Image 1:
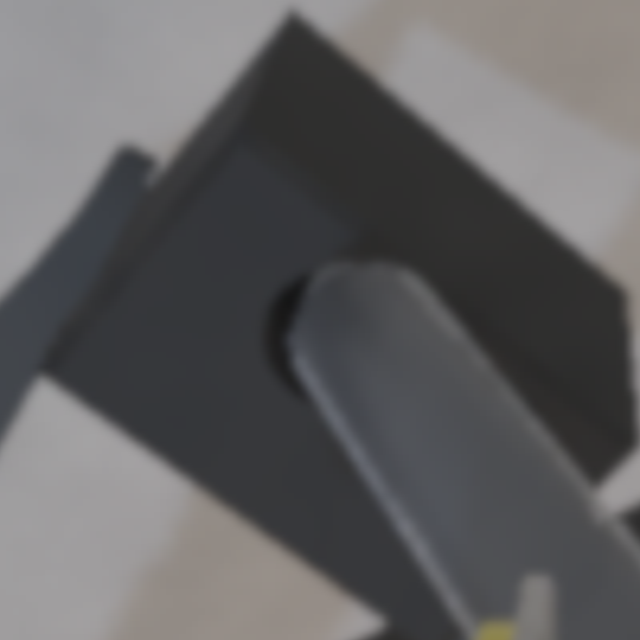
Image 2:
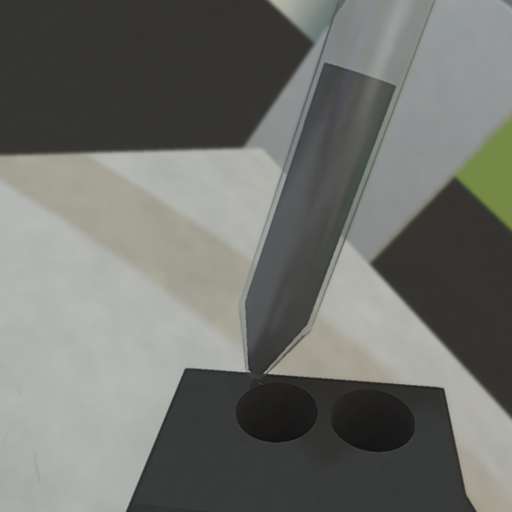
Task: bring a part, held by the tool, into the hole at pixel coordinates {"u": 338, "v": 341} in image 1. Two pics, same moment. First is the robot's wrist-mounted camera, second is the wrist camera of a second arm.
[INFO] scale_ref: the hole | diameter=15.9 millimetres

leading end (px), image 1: (330, 284)
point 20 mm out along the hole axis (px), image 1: (319, 417)
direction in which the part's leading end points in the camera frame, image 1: [-0.41, -0.51, 0.75]
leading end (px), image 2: (254, 373)
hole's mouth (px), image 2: (276, 410)
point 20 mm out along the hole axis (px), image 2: (274, 325)
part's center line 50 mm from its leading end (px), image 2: (339, 133)
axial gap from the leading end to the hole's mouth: 3.6 mm
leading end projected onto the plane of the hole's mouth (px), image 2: (255, 387)
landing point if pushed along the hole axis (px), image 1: (333, 271)
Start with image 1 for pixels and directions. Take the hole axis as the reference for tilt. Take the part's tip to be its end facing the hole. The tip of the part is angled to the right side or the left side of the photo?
It is angled to the left side.
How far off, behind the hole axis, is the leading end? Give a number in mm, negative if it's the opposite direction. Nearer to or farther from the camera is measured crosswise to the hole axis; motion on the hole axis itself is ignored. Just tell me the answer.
-7.4
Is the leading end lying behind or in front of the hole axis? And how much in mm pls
in front, 7.4 mm
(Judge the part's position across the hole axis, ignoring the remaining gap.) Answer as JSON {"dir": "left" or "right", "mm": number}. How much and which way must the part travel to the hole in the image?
{"dir": "right", "mm": 2.2}
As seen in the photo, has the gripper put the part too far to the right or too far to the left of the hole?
It has put it too far to the left.
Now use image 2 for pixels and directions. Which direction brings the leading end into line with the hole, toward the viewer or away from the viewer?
toward
